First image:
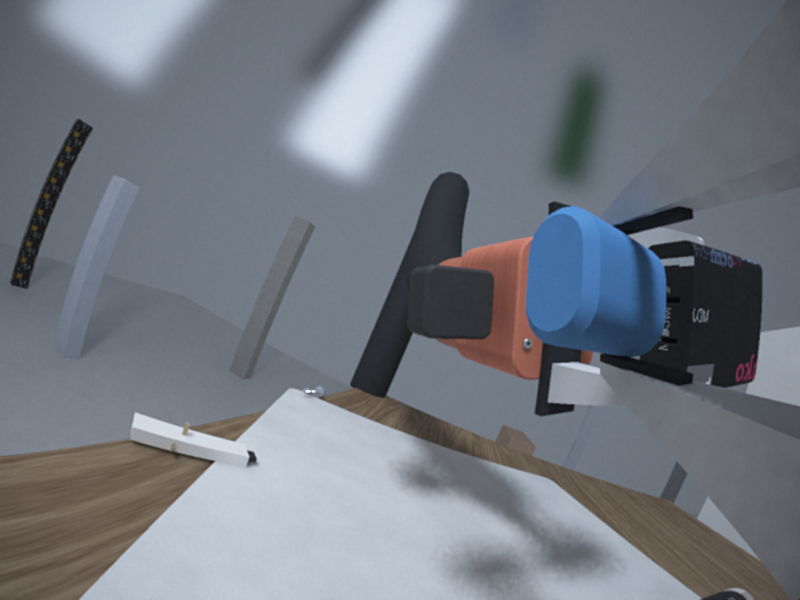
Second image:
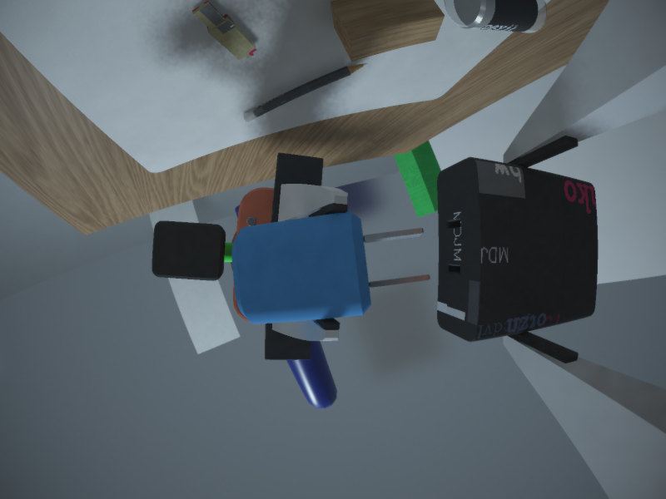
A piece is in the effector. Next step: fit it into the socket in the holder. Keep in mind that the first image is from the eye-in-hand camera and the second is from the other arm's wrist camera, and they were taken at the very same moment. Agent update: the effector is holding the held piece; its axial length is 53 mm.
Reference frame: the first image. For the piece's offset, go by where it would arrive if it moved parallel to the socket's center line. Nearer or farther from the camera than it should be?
nearer

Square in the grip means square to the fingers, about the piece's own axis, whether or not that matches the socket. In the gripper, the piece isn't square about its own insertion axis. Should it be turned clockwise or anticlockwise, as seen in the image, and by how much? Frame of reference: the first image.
clockwise, 4°

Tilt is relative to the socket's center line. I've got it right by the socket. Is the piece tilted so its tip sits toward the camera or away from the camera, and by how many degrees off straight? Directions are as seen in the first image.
Tip away from the camera, 15°

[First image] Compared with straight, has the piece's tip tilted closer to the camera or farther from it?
Farther from the camera.

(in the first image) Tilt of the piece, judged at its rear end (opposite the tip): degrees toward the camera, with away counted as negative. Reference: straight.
15°

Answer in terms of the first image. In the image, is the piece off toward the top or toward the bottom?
Top

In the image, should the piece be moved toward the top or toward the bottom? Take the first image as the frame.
Bottom

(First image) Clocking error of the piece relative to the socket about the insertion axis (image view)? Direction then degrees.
CCW 6 deg

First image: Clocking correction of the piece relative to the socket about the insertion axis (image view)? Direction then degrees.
CW 6 deg

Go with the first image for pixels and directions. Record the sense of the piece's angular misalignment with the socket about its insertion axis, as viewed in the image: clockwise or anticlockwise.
anticlockwise

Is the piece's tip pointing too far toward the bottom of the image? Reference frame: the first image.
Yes

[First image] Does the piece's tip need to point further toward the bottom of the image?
No
